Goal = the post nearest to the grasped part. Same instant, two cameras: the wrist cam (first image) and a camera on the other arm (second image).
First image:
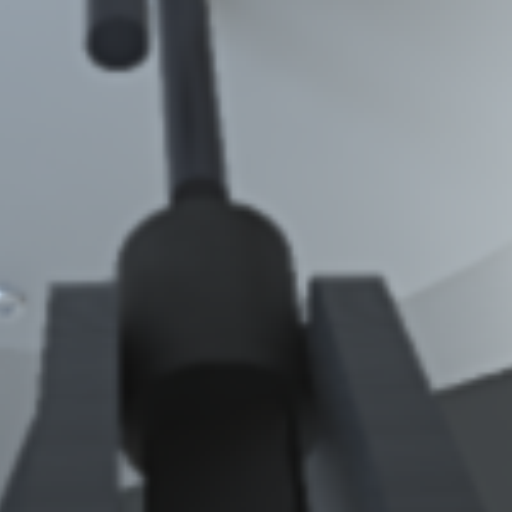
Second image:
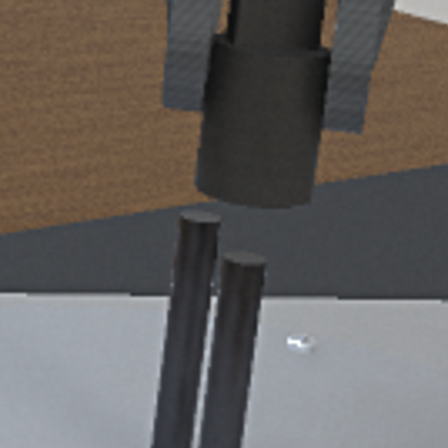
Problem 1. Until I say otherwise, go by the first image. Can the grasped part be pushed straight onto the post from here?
Yes. It's lined up and straight, so slide it straight on.
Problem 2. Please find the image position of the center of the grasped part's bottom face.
(204, 265)
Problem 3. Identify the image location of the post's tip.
(199, 202)
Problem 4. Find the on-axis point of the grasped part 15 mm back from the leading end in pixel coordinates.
(216, 398)
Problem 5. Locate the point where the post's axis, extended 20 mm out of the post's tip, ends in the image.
(213, 367)
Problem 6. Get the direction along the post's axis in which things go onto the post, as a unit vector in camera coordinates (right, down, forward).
[-0.03, -0.53, 0.85]
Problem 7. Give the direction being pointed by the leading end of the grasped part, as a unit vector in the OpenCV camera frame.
[-0.03, -0.53, 0.85]
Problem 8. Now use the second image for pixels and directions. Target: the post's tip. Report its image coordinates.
(244, 257)
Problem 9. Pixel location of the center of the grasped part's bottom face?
(253, 192)
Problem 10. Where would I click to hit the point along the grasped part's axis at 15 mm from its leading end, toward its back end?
(268, 72)
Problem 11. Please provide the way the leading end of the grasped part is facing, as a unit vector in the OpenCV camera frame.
[-0.13, 0.98, 0.17]
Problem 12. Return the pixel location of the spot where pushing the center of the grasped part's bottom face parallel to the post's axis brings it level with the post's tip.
(244, 257)
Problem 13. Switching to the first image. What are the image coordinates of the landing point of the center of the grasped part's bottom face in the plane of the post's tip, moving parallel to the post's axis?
(199, 202)
